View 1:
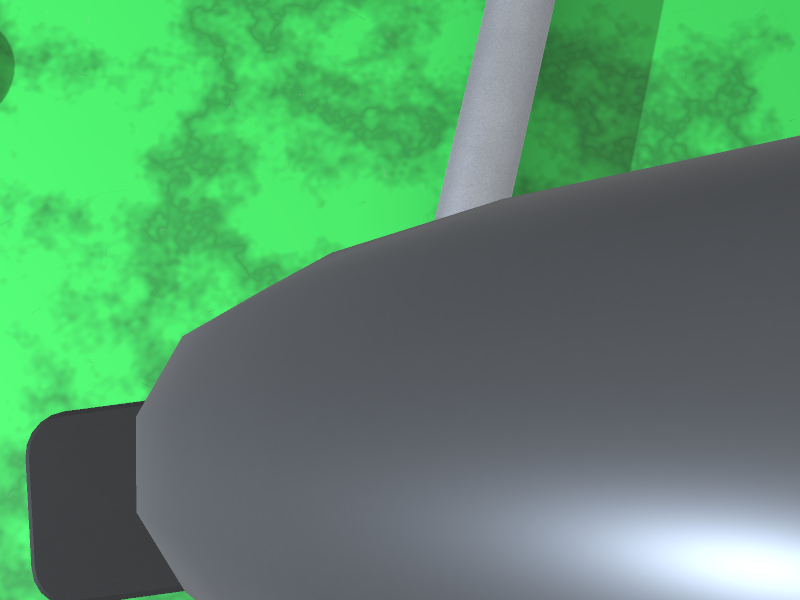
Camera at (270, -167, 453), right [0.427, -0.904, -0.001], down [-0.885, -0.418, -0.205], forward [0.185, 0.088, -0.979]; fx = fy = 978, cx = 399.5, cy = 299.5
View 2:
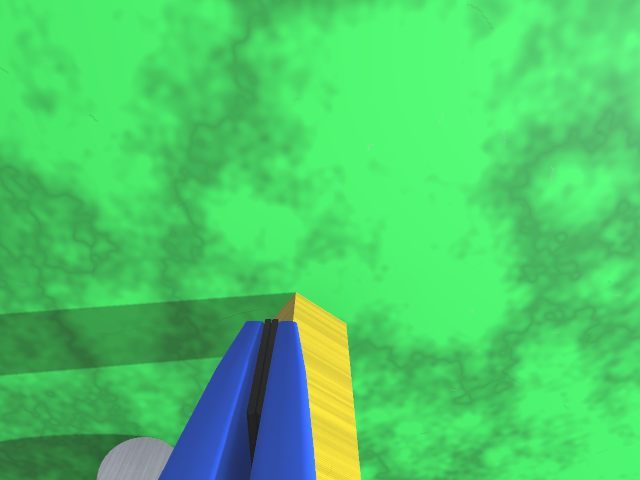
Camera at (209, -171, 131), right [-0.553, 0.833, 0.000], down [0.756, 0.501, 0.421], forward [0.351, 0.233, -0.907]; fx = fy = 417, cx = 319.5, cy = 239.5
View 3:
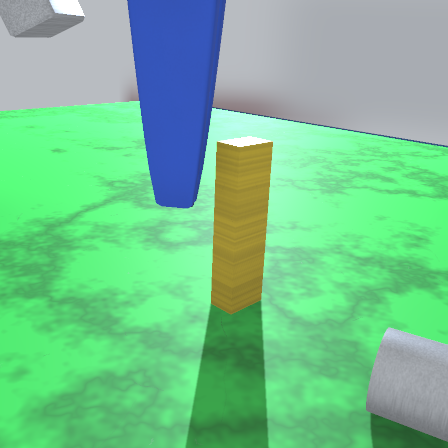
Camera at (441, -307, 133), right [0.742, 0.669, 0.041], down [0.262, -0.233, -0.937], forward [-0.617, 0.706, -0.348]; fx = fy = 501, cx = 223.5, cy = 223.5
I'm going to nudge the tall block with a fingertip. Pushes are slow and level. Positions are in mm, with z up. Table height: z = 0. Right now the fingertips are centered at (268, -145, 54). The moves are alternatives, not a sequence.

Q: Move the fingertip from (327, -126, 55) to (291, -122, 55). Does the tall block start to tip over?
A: Yes.

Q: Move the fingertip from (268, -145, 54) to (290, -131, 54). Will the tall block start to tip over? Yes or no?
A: Yes

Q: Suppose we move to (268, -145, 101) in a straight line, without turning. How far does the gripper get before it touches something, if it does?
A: All the way
